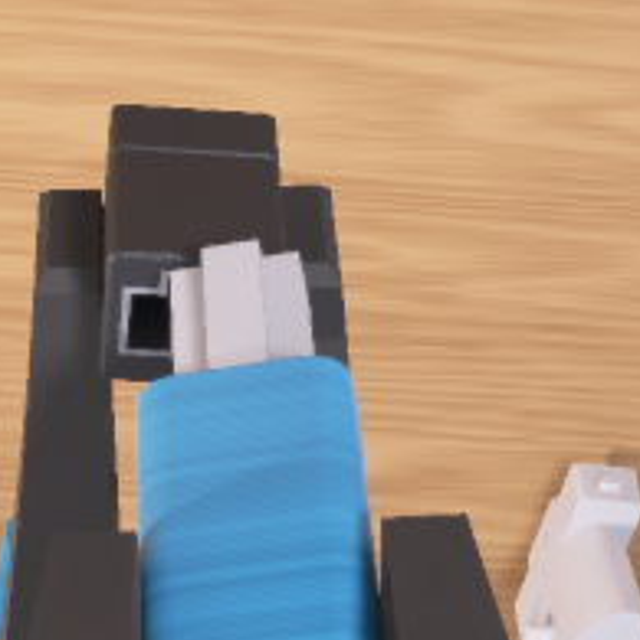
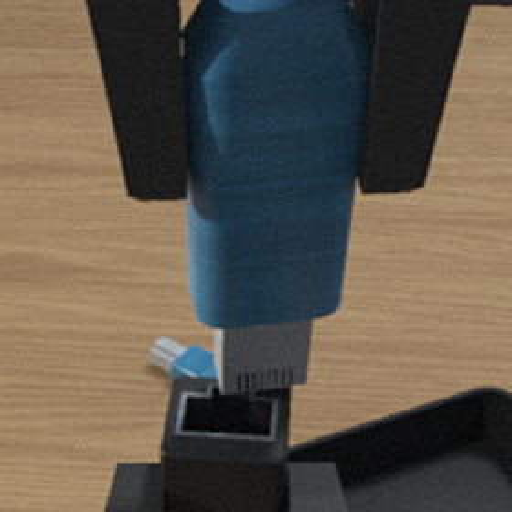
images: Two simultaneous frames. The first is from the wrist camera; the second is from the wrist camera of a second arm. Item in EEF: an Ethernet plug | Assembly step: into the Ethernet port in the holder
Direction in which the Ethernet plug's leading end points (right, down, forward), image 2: [-0.01, 0.63, 0.78]
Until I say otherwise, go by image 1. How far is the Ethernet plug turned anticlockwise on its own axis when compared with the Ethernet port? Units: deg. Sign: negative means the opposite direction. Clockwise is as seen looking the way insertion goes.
15.8
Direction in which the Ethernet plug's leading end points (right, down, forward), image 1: [-0.05, -0.79, 0.61]
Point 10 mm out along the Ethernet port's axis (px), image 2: x=227, y=359
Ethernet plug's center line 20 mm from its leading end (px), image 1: x=251, y=454
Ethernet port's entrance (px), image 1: x=191, y=324
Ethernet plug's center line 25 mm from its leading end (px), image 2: x=266, y=230
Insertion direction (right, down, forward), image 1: [-0.04, -0.72, 0.69]
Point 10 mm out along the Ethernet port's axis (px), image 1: x=193, y=397
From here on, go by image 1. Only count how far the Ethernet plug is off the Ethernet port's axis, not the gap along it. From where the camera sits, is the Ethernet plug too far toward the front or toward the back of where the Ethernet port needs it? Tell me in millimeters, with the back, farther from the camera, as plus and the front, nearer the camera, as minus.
-6 mm
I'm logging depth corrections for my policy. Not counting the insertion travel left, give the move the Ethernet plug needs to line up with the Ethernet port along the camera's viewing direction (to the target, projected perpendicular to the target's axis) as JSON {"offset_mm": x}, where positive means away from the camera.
{"offset_mm": 6}
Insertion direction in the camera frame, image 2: [0.00, 0.71, 0.71]
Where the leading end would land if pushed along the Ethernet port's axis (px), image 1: x=239, y=270
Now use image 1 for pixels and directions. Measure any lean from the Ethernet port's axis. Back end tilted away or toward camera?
away
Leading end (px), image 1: x=240, y=284
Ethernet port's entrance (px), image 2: x=227, y=416
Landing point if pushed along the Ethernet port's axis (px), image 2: x=259, y=384
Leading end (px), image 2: x=259, y=372
